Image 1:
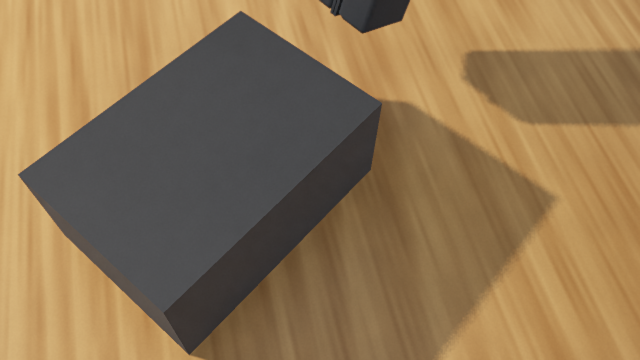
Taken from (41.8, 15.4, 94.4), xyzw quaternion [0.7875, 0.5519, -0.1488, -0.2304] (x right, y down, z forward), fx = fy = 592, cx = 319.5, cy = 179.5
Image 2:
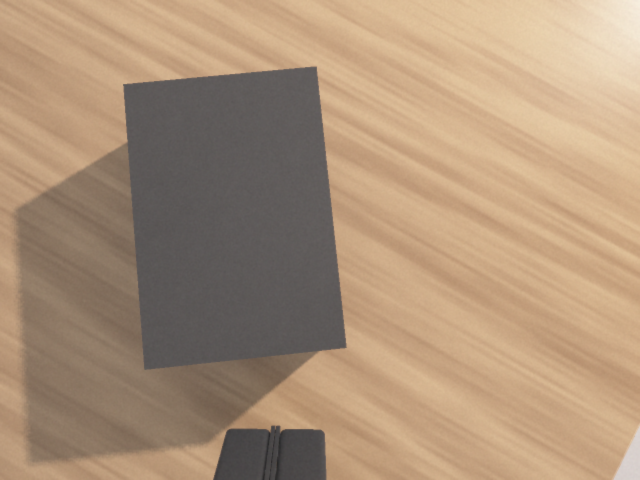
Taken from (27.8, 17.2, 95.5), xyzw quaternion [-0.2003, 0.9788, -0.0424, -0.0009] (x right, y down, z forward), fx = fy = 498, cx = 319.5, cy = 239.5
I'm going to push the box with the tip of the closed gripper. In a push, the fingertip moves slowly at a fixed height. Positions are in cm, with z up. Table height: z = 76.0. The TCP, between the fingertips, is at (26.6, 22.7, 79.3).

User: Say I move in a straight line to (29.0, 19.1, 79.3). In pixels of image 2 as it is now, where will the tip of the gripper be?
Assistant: (252, 320)

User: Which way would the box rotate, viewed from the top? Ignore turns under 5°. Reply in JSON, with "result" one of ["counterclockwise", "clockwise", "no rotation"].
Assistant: {"result": "no rotation"}
